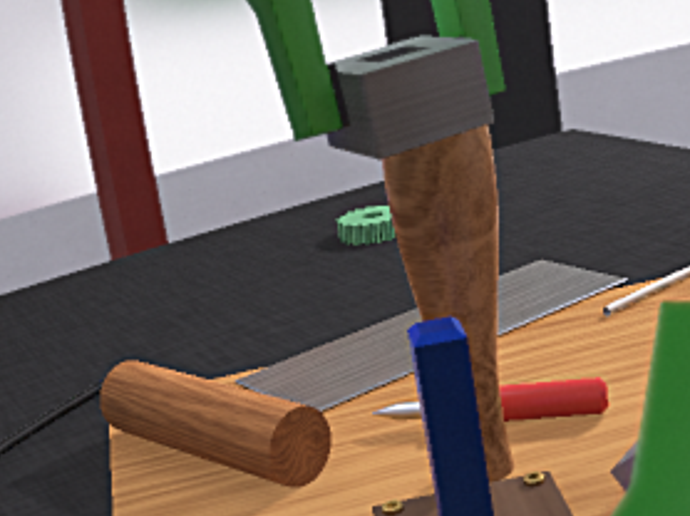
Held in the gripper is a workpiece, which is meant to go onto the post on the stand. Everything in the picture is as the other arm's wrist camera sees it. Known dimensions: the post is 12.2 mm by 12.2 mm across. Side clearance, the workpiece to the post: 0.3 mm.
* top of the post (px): (435, 325)
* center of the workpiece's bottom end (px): (410, 134)
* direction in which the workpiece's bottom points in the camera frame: [0.18, 0.92, 0.36]
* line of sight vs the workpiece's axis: 78 degrees
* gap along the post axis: 43 mm
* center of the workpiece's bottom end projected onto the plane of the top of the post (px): (436, 314)

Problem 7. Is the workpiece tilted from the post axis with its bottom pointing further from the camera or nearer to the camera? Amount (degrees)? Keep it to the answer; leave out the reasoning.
0 degrees

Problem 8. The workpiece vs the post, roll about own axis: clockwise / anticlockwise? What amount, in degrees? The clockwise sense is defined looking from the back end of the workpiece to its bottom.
anticlockwise, 19 degrees

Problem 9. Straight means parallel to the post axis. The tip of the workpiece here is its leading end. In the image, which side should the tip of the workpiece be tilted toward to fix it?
Left

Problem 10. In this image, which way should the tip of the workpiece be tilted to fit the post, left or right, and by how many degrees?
Left, 4 degrees

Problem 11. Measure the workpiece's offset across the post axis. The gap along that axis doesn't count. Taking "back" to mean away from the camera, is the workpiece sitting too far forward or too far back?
too far back

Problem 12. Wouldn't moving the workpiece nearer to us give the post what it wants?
Yes

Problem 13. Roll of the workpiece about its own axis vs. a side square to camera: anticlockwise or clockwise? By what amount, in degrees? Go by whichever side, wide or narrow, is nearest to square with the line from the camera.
anticlockwise, 24 degrees
